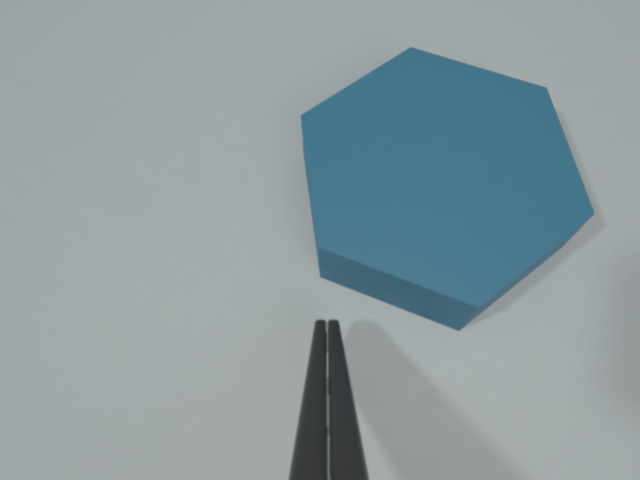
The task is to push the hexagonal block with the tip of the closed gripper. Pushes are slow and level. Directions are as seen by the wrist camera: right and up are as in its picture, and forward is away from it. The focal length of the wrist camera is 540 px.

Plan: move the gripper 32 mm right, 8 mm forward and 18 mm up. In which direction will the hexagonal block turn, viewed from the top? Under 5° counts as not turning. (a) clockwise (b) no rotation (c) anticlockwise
c

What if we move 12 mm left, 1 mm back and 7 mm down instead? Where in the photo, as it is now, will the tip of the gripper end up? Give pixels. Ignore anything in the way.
(282, 369)

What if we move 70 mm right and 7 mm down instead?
(593, 369)
